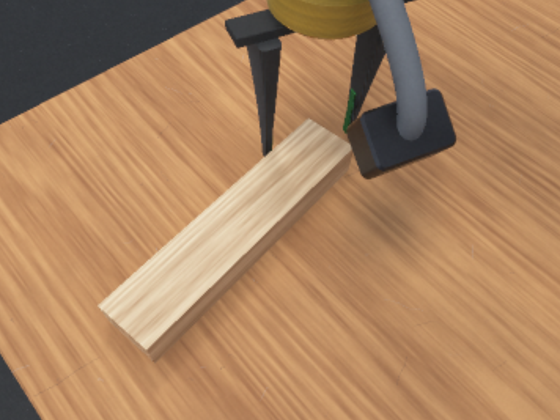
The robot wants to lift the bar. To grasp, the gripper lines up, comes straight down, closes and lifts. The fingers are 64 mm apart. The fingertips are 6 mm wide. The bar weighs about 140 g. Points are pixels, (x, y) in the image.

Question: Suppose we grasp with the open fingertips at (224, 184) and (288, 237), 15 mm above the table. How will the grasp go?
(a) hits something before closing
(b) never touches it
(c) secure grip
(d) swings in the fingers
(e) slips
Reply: c
